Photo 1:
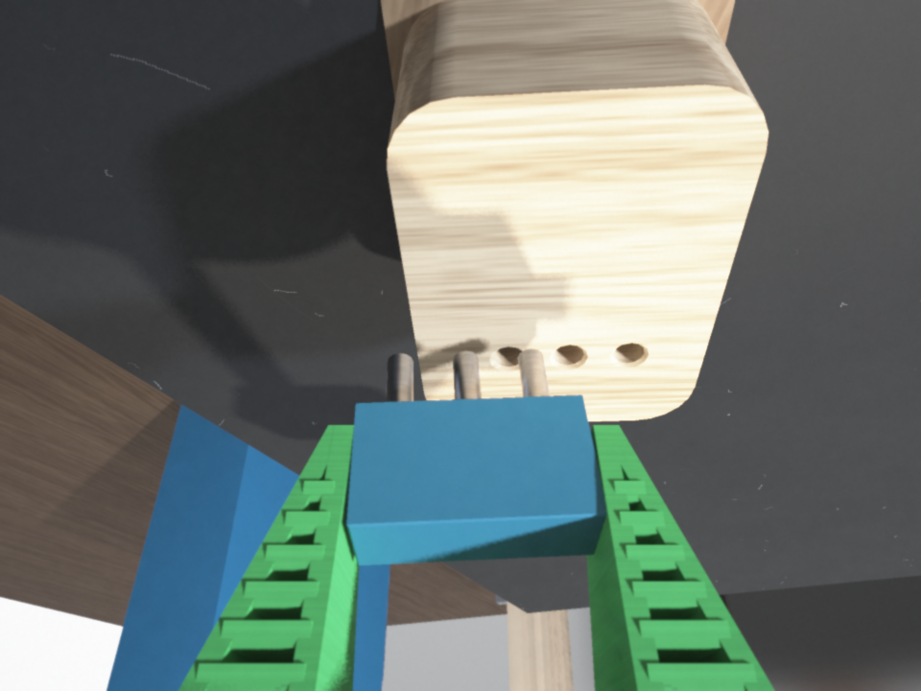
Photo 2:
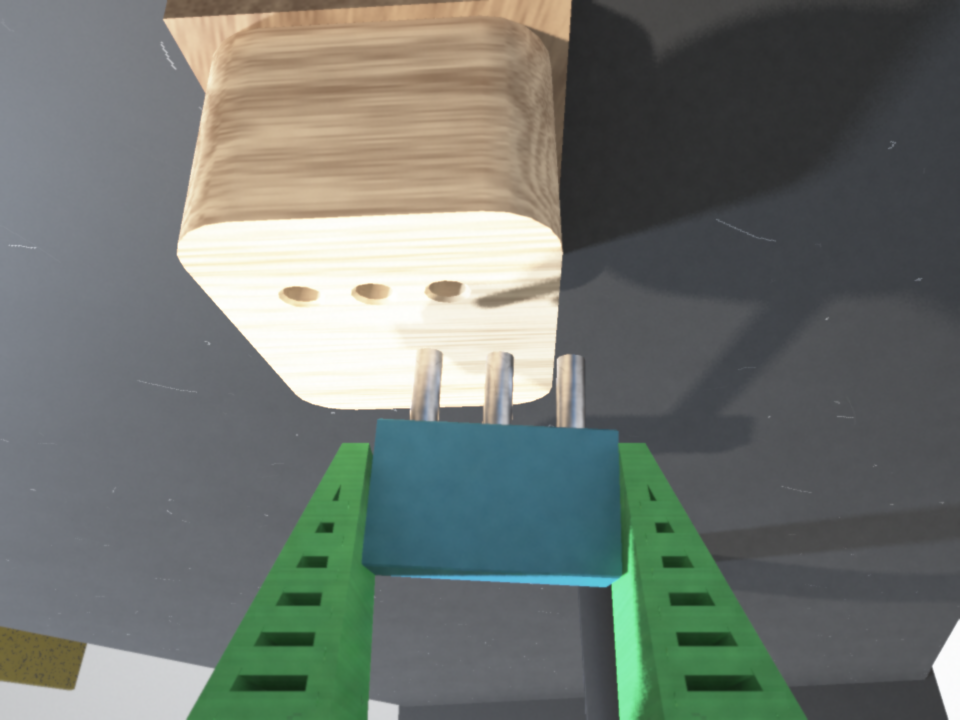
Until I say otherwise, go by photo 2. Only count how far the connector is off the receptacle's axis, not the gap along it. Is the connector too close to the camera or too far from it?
Too far
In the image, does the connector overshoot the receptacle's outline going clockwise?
Yes.
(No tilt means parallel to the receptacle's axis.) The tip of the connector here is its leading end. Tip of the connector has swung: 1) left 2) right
2
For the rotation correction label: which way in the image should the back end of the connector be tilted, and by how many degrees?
Right, 3°
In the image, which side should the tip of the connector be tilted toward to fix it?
Left
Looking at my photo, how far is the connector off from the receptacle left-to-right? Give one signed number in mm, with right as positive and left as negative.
+21.1 mm
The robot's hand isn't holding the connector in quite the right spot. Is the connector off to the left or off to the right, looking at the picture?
It's off to the right.
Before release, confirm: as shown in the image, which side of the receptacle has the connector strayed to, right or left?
Right
